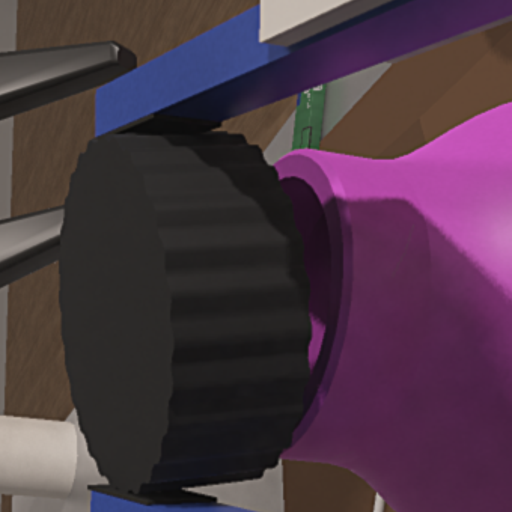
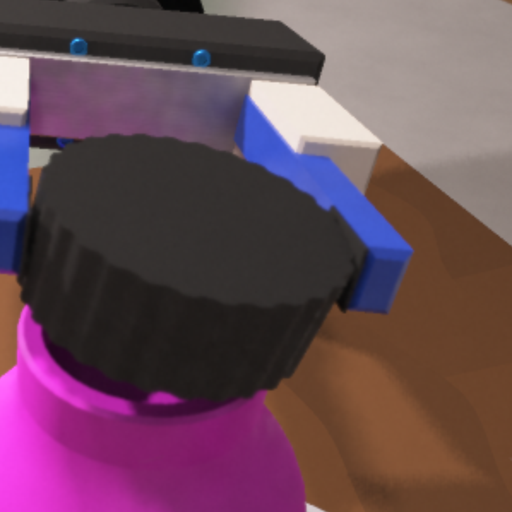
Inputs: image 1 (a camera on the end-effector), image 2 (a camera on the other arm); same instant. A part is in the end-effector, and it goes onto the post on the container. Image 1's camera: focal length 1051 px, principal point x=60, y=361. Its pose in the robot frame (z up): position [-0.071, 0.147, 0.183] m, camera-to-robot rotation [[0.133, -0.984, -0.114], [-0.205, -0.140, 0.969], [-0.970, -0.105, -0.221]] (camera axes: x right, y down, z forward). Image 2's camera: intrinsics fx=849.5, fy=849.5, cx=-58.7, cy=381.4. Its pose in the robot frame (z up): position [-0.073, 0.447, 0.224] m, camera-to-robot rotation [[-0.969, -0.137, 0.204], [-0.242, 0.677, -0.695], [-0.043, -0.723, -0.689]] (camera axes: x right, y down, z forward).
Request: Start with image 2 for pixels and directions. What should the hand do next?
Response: Tilt the part's back end 10 deg left and 4 deg toward the camera, pivoting on its leading end. Move the part 1.7 mm left. Then guide it straight on.
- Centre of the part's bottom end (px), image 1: x=226, y=308
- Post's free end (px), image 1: x=270, y=303
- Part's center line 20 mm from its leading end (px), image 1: x=110, y=316
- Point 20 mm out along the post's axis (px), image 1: x=156, y=288
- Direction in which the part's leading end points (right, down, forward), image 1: [0.96, -0.08, 0.26]
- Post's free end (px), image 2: x=144, y=330
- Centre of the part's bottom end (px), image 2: x=158, y=300
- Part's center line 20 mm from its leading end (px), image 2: x=194, y=211
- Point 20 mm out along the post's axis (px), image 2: x=158, y=247
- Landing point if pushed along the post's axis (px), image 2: x=153, y=330
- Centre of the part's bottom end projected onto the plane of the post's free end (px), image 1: x=269, y=313
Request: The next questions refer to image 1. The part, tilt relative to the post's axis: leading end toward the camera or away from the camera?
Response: Away
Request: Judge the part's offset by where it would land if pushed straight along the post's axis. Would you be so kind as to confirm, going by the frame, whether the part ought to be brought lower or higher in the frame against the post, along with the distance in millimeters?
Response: Higher, 1.7 mm
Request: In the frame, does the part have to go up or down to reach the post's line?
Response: It has to go up in the frame.
